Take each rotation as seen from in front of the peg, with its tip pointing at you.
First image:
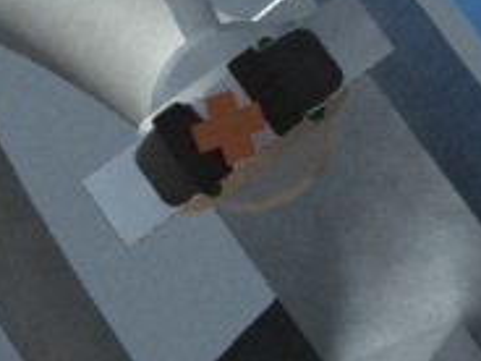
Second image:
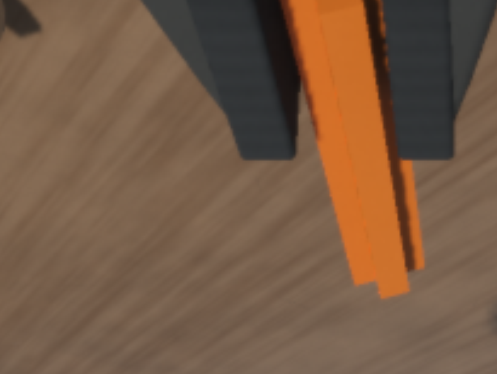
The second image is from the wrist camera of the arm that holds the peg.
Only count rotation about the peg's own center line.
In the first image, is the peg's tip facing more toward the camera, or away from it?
toward
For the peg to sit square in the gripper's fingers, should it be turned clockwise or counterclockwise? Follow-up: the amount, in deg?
15.7 deg counterclockwise
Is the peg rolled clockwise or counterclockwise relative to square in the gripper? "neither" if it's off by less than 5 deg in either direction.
clockwise
